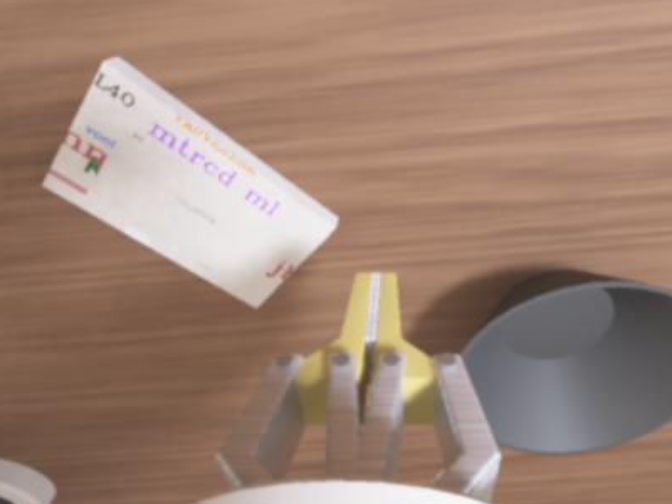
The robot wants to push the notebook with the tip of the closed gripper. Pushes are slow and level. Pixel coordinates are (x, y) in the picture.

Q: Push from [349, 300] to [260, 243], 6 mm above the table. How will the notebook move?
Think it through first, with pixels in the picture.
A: In the picture, it goes mostly left.
The center of mass is at [198, 202].
The push's line passes through the center of mass.
Pushing left, through the center of mass, slides it with almost no turn.
Answer: It slides along with almost no turn.
